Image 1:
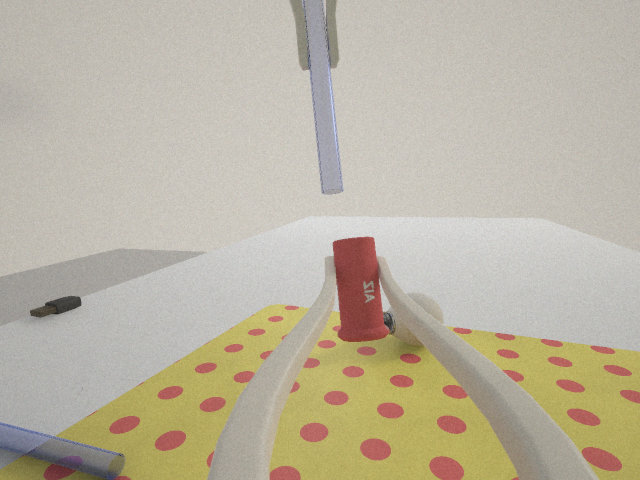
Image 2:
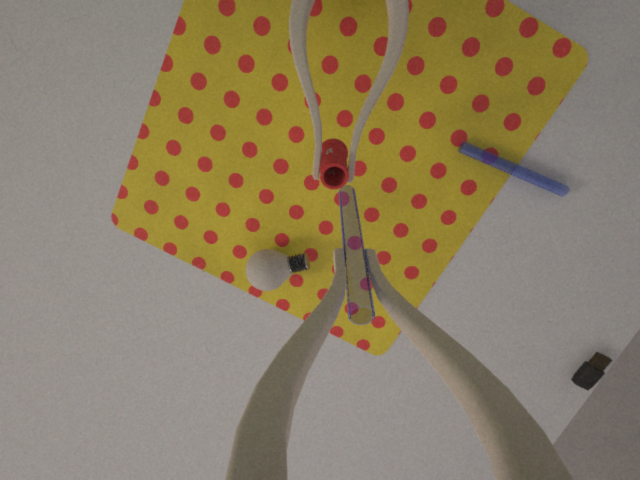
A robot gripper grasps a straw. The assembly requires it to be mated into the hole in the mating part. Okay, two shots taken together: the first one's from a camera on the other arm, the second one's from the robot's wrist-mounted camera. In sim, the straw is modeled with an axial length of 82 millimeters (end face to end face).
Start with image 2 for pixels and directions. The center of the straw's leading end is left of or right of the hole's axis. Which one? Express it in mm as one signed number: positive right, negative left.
5.6
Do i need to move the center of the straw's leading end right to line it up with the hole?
No
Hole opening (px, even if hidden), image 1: [353, 239]
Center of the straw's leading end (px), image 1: [332, 191]
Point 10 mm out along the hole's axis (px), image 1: [350, 212]
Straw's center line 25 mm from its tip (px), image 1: [325, 126]
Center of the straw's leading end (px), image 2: [346, 192]
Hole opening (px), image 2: [334, 176]
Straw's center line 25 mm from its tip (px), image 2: [350, 219]
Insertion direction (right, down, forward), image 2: [0.01, -0.56, 0.83]
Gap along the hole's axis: 18.3 mm
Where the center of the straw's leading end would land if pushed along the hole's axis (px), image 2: [345, 176]
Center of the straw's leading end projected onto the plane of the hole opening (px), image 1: [337, 241]
